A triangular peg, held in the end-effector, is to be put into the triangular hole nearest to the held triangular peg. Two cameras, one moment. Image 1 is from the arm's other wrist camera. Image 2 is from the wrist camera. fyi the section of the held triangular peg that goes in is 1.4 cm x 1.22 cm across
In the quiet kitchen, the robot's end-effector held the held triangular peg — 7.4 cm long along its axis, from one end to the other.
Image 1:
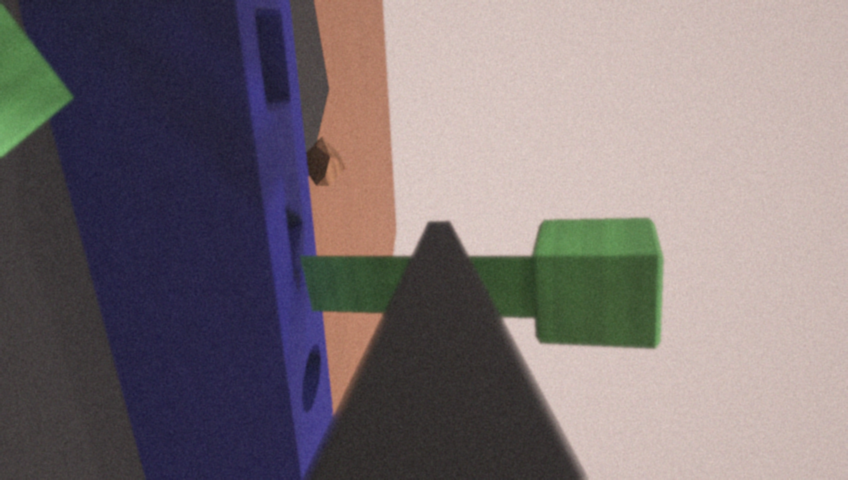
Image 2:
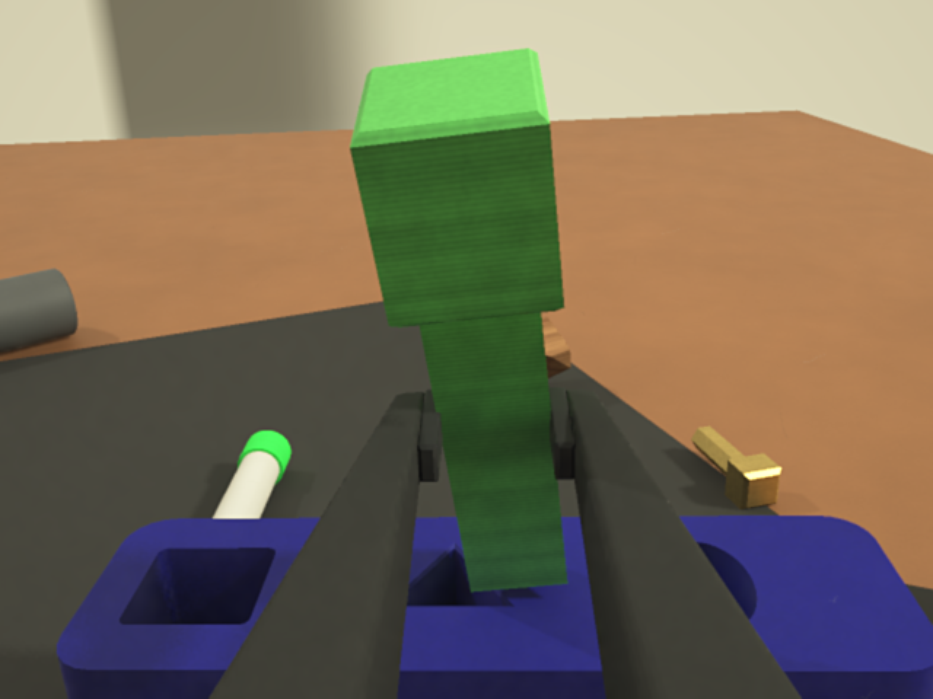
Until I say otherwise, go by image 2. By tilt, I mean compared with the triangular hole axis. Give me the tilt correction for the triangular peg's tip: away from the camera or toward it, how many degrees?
Toward the camera, 15°
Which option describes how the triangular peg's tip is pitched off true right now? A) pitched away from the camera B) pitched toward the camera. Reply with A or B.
A
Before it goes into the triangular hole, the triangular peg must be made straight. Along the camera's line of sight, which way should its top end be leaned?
Away from the camera
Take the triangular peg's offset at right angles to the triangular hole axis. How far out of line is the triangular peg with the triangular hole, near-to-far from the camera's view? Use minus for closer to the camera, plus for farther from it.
-1 mm
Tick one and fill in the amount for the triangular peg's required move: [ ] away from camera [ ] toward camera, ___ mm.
Away from camera, 1 mm
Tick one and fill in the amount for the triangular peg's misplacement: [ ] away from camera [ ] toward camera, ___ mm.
Toward camera, 1 mm
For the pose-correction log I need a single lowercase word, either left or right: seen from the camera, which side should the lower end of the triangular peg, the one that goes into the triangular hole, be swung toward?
left
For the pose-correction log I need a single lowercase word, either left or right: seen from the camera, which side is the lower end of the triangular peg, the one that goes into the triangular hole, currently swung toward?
right
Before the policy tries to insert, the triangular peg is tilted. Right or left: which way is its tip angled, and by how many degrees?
Right, 6 degrees
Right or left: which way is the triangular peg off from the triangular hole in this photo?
It's off to the right.
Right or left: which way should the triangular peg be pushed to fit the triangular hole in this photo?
It should be pushed to the left.
